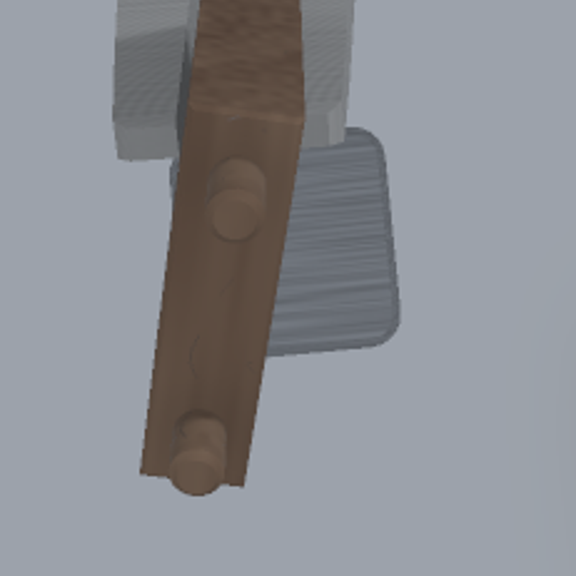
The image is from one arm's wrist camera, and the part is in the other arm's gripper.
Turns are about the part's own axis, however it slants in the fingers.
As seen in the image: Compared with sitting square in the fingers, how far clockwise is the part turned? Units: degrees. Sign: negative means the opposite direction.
13
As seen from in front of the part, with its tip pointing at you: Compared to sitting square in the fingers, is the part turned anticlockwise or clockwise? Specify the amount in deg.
13° clockwise
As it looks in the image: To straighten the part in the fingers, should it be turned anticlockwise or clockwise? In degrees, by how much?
13° anticlockwise
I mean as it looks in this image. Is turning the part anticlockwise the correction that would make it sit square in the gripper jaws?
yes
